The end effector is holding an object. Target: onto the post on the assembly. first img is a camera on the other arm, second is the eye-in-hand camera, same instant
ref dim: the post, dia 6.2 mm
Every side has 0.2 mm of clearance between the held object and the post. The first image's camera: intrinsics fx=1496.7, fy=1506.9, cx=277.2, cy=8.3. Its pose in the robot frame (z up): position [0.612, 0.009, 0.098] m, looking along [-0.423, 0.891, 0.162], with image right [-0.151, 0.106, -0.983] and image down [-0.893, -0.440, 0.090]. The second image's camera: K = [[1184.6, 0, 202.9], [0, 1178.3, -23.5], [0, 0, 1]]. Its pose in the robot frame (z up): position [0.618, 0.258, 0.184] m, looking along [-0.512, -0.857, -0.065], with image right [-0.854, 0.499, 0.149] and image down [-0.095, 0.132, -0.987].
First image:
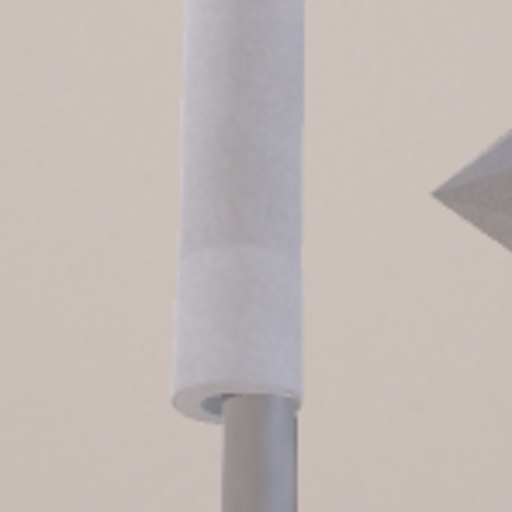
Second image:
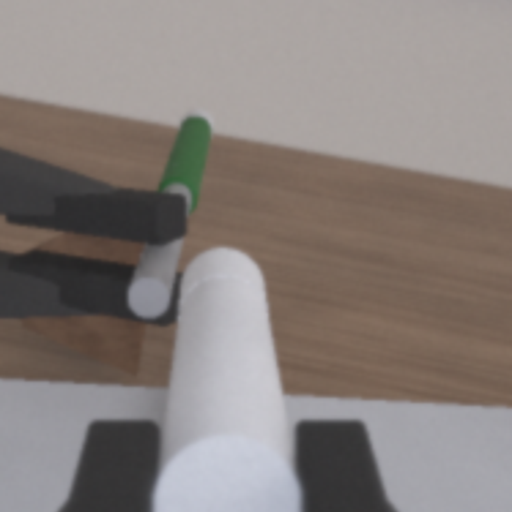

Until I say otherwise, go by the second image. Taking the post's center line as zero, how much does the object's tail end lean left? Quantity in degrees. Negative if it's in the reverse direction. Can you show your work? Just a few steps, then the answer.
Leading end at x=222, y=288
50 mm back along its center line: x=226, y=439
If it were straight, that would be at x=209, y=435
The difference has a component of 17.1 px right
At about 9.55 px/mm, that's 17.1 / 9.55 = 1.8 mm
Its tail end leans asin(1.8 / 50) = 2° that way, so its leading end points left
Answer: -2
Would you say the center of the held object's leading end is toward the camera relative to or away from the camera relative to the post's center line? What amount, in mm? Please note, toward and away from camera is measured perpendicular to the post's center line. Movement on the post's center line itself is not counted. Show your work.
The second image: leading end at x=222, y=288, post at x=148, y=297
The first image: leading end at x=237, y=405, post at x=259, y=404
Let g be the gap along the axis, d the offset away from the second image's camera, and s the offset to the right in the second image
s ≈ 10.5 mm
In the second image it looks -4.2 mm out along the axis: 0.32 g + 0.94 d - 0.08 s = -4.2
In the first image it looks -0.1 mm out along the axis: 0.96 g + 0.07 d - 0.28 s = -0.1
Solving: g = 3.3 mm, d = -4.7 mm
Answer: 4.7 mm toward
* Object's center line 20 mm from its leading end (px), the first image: x=240, y=207
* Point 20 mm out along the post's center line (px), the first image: x=260, y=186
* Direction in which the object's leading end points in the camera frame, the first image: [0.00, 0.84, -0.55]
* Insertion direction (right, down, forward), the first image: [0.00, 0.85, -0.52]
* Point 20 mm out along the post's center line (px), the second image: x=135, y=345
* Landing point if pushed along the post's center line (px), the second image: x=223, y=281
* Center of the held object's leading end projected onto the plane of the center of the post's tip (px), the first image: x=236, y=441
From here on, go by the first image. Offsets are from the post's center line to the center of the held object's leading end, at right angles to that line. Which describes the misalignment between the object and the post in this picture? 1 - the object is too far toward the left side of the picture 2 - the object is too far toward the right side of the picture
1
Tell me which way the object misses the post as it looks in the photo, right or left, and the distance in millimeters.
Left, 2.0 millimeters
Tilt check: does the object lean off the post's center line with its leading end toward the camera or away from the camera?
Toward
